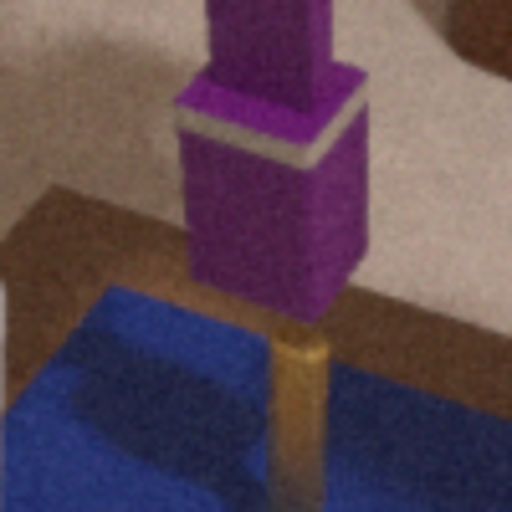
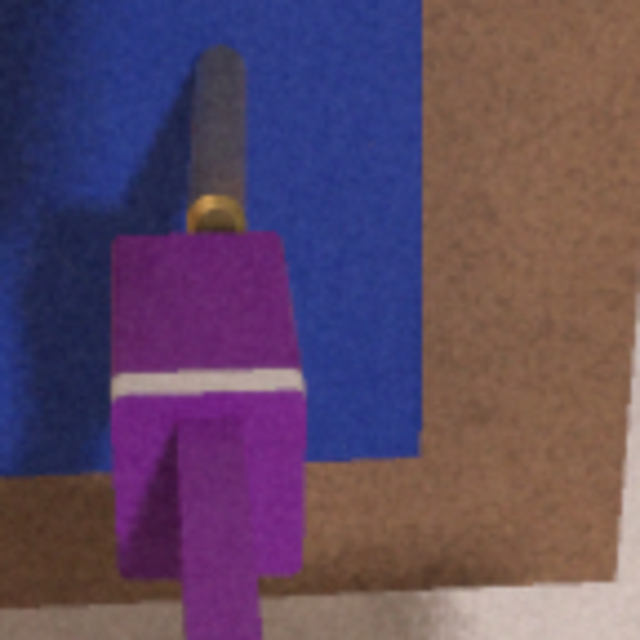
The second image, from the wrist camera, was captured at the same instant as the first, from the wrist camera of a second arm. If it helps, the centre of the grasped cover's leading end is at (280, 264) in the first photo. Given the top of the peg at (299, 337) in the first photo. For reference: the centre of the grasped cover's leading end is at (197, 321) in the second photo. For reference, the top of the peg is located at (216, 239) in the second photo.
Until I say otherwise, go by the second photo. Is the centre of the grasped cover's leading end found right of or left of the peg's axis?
left
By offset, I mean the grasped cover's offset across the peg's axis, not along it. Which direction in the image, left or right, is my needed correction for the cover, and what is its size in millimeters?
Right, 1 mm
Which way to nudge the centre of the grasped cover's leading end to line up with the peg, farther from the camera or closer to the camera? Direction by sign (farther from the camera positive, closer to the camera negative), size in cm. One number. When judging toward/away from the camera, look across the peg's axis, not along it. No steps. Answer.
-0.3
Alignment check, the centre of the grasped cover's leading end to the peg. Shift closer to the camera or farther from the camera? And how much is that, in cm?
closer, 0.3 cm
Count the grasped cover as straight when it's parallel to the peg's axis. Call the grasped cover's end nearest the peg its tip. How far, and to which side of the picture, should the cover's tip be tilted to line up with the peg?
3.1° to the right
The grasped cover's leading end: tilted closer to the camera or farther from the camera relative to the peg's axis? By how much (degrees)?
closer, 1.2°
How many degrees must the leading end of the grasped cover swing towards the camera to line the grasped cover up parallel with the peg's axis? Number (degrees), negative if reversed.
-1.2
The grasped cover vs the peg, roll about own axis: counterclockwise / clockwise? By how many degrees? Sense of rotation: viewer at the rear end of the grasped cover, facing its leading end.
clockwise, 3.1°
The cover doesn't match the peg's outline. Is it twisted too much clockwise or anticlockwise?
clockwise
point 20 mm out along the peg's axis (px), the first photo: (303, 188)
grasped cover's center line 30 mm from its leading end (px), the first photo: (269, 27)
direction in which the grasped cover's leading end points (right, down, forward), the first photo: [0.02, 0.68, 0.74]
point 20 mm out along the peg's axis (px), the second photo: (213, 362)
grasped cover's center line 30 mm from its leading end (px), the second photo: (213, 548)
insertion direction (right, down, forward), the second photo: [0.02, -0.62, 0.78]
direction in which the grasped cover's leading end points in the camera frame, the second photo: [-0.03, -0.64, 0.77]
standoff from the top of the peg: 0.8 cm
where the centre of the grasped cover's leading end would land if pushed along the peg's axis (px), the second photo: (199, 276)
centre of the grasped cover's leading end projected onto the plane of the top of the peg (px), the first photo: (279, 319)
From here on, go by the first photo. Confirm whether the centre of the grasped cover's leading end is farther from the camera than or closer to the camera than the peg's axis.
farther
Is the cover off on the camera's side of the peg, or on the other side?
the other side
